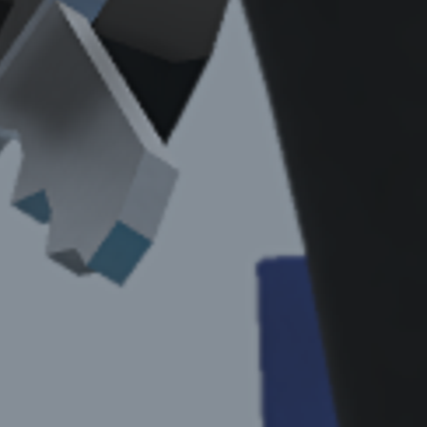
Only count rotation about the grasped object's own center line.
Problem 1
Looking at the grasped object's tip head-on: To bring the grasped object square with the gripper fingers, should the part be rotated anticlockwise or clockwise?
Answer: Anticlockwise
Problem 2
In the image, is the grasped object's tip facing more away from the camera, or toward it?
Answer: Toward
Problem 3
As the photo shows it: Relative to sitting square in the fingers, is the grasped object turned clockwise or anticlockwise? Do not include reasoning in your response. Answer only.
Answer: Clockwise
